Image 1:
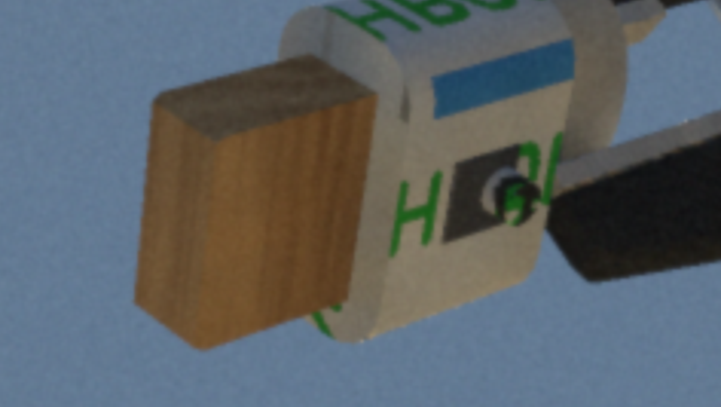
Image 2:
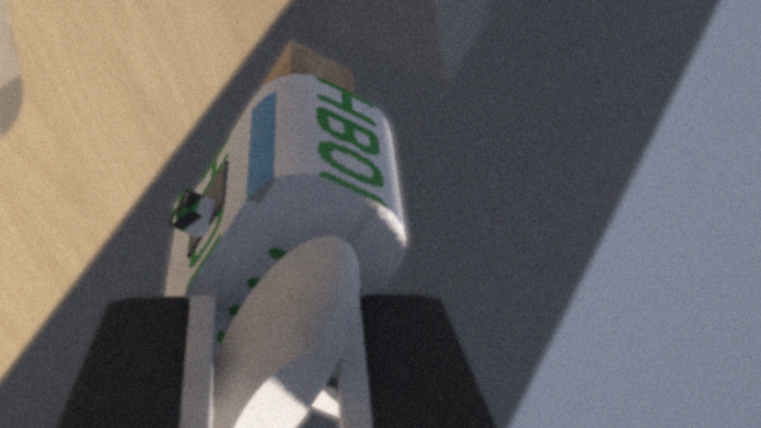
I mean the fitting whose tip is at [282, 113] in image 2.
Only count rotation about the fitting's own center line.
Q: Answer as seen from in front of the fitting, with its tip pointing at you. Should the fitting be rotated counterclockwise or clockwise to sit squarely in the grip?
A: clockwise
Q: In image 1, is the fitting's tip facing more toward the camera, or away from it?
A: toward
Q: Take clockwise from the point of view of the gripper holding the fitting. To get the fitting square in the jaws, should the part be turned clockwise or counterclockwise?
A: counterclockwise
